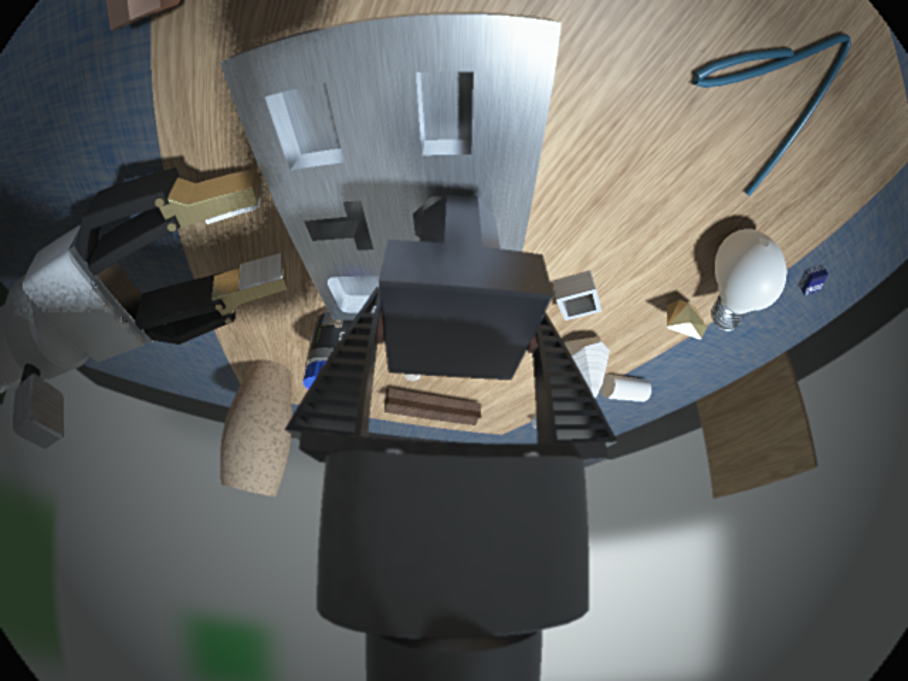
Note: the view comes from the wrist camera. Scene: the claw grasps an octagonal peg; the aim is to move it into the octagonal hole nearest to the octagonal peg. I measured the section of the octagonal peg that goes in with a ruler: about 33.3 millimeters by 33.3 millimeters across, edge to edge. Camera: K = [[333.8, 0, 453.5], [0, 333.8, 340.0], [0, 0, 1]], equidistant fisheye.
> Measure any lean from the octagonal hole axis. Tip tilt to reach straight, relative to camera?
6° toward the camera.
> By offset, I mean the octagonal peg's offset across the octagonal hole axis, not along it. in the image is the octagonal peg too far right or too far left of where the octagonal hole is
too far right
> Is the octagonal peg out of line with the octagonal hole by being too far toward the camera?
Yes
